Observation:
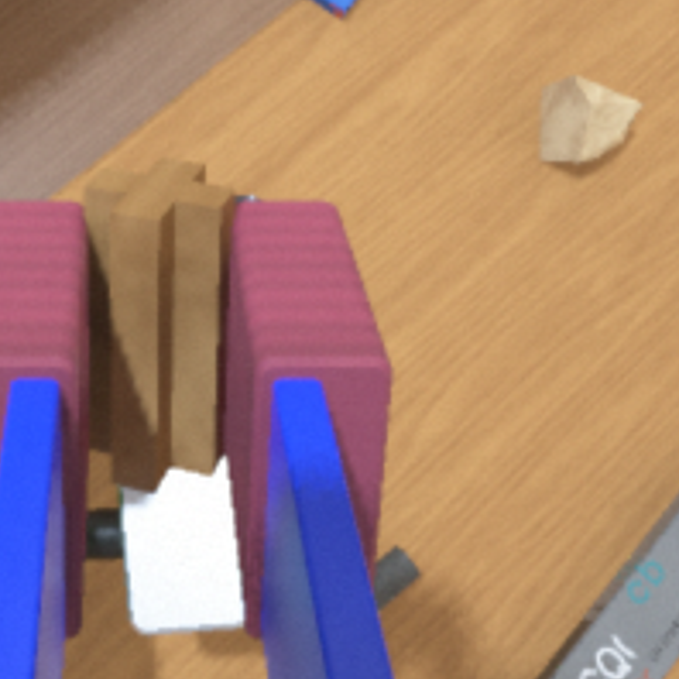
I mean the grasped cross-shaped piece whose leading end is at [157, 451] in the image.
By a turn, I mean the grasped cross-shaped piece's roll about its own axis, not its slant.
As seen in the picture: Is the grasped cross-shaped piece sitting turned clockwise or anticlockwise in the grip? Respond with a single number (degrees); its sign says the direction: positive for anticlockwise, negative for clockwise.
-21

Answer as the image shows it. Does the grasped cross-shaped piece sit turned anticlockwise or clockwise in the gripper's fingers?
clockwise
